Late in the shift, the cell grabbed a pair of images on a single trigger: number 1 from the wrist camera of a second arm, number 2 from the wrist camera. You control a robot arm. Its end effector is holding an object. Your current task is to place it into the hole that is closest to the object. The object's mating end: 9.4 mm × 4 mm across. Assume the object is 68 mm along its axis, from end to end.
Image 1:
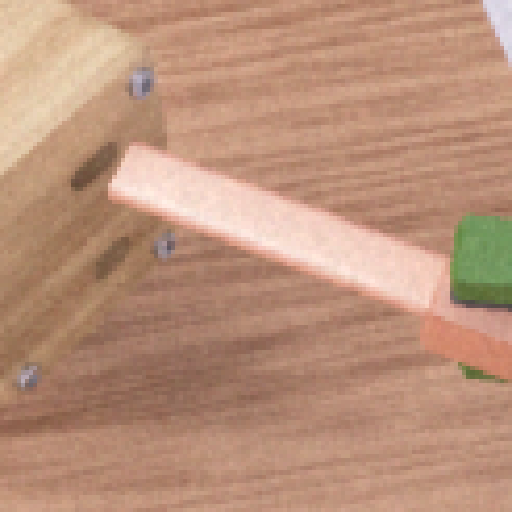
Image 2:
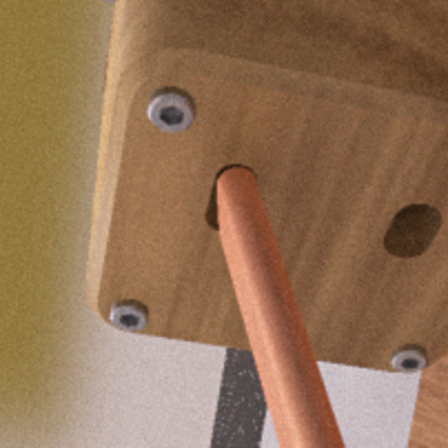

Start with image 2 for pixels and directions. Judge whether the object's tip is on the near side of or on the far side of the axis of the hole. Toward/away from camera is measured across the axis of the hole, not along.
Near side
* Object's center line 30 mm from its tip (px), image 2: (296, 399)
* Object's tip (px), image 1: (122, 169)
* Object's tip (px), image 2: (237, 208)
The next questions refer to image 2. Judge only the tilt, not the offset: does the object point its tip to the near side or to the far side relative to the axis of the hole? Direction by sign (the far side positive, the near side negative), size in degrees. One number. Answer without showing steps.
13.7
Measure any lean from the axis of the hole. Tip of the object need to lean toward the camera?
Yes
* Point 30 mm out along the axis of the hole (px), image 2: (225, 436)
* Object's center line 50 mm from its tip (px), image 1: (460, 295)
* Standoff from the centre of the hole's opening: 3.3 mm
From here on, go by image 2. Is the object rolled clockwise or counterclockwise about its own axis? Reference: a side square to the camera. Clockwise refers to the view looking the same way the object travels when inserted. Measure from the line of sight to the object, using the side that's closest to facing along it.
Clockwise
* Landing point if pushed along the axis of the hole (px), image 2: (237, 185)
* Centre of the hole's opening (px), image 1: (94, 166)
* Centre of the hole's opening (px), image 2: (231, 199)
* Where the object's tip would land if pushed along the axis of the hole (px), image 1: (105, 159)
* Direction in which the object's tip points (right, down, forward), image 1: [-0.93, -0.35, 0.12]
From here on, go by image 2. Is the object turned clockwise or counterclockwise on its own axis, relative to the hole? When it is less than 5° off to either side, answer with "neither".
Counterclockwise
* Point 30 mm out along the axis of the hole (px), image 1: (266, 264)
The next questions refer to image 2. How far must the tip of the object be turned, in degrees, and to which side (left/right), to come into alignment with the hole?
10.3 degrees, right
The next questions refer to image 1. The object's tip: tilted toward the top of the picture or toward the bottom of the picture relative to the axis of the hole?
Down
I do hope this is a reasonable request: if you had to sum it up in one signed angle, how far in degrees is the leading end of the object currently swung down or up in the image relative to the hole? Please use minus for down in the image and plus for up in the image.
-8.8°
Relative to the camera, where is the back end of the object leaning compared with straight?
Away from the camera
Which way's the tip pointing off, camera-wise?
Toward the camera.
